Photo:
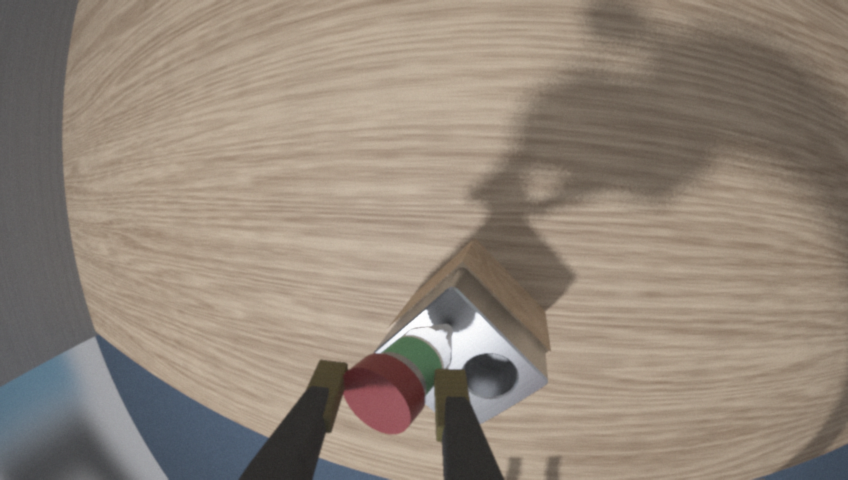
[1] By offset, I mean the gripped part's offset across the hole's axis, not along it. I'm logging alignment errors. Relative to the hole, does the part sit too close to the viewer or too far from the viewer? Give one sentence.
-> It sits too close to the viewer.

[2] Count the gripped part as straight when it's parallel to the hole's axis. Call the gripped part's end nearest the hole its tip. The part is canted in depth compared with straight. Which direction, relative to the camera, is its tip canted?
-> Toward the camera

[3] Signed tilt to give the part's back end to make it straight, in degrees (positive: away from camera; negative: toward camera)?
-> -2°

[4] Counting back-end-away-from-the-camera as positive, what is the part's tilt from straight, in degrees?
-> 2 degrees

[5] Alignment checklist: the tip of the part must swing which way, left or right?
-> left

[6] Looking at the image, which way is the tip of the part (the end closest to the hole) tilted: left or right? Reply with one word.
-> right

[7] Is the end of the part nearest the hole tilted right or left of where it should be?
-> right

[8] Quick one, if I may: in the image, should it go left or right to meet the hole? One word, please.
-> right
